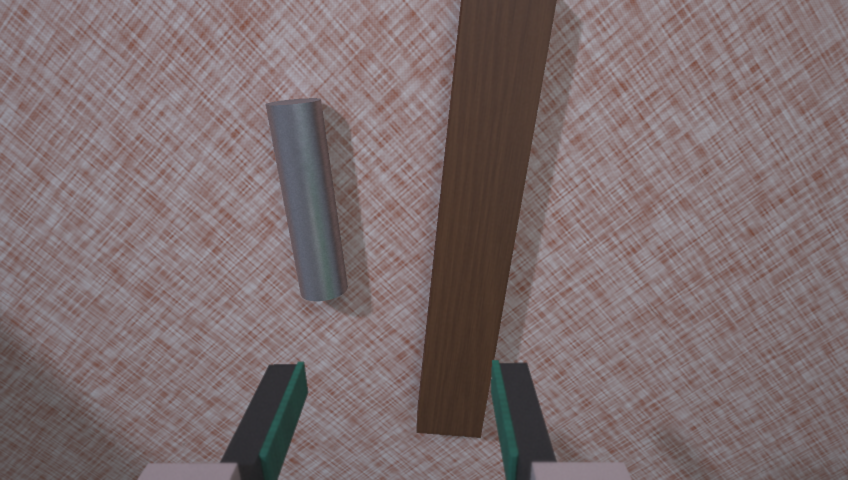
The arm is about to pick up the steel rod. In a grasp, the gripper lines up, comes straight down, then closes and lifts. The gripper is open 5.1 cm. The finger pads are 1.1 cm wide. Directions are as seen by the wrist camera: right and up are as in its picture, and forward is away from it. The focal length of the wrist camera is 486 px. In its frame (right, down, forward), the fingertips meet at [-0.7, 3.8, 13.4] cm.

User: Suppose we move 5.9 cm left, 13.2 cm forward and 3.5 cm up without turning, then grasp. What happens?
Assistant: It's held firmly, and lifts cleanly.

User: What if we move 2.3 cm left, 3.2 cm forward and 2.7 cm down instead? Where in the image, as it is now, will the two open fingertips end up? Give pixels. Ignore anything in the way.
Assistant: [261, 430] and [410, 430]

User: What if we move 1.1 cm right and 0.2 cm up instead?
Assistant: [345, 369] and [529, 368]
